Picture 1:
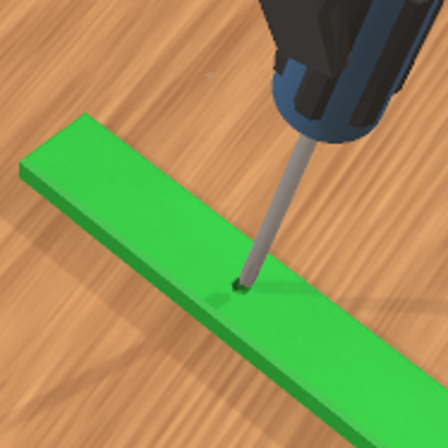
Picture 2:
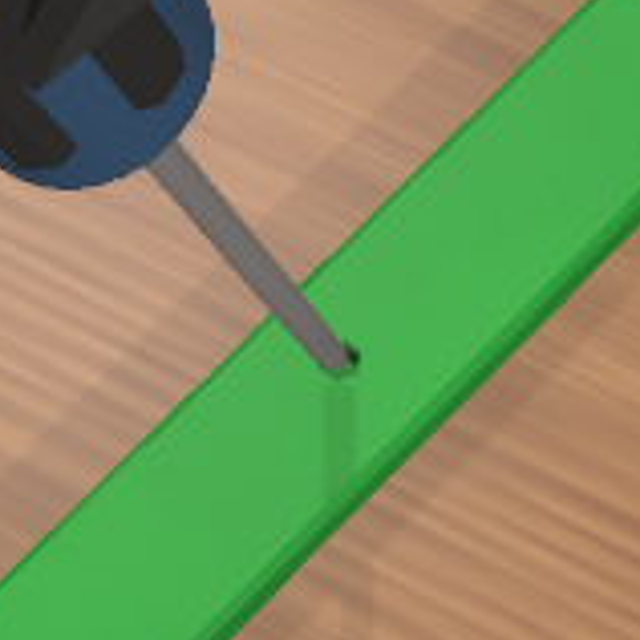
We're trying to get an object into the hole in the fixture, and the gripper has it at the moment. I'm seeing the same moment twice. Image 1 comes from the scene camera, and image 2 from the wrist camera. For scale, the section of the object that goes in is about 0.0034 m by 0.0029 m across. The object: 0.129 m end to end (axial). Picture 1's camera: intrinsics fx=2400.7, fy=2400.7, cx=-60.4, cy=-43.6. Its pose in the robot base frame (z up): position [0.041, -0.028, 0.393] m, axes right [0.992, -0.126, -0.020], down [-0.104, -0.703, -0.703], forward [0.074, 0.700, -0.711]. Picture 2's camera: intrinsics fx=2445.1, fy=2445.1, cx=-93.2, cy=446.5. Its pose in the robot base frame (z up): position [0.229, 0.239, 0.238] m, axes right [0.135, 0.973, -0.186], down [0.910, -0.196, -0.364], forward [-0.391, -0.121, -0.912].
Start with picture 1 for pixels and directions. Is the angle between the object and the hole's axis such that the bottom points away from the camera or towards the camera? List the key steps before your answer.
Bottom at (246, 279)
50 mm back along its center line: (297, 163)
If it were straight, that would be at (266, 114)
The difference has a component of 40.3 px towards the camera
At about 4.17 px/mm, that's 40.3 / 4.17 = 9.7 mm
Its back end leans asin(9.7 / 50) = 11° that way, so its bottom points away from the camera
Answer: away
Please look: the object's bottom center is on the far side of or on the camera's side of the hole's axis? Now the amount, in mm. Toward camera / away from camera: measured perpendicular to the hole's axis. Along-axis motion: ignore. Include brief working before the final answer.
Picture 1: bottom at (246, 279), hole at (241, 285)
Picture 2: bottom at (332, 356), hole at (339, 359)
Let g be the gap along the axis, d the offset away from picture 1's camera, and s the offset to the right in picture 1
s ≈ 0.9 mm
In picture 1 it looks 1.2 mm out along the axis: 0.61 g + 0.8 d = 1.2
In picture 2 it looks -0.7 mm across the axis (right is positive): 0.99 d - 0.16 s = -0.7
Solving: g = 2.7 mm, d = -0.6 mm
Answer: camera's side, 0.6 mm
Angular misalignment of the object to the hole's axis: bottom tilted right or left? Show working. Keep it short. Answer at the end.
Bottom at (246, 279)
50 mm back along its center line: (297, 163)
If it were straight, that would be at (266, 114)
The difference has a component of 36.9 px right
At about 5.56 px/mm, that's 36.9 / 5.56 = 6.6 mm
Its back end leans asin(6.6 / 50) = 8° that way, so its bottom points left
Answer: left
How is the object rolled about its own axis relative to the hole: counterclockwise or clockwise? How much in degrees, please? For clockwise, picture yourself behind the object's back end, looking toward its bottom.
Unclear from this view: probably between 5° clockwise and 27° counterclockwise. I'd look again from closer, or from another side.
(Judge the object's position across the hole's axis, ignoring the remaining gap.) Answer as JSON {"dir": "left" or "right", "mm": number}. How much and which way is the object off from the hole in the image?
{"dir": "right", "mm": 0.9}
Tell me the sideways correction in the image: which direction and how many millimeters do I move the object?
Left, 0.9 mm
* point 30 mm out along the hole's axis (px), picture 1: (252, 189)
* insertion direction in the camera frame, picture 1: [0.02, 0.70, 0.71]
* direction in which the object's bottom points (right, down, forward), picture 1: [-0.08, 0.53, 0.84]
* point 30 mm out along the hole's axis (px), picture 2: (331, 228)
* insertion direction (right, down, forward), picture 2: [0.19, 0.36, 0.91]
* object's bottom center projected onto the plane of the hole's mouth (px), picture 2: (332, 367)
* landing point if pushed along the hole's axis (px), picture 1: (245, 288)
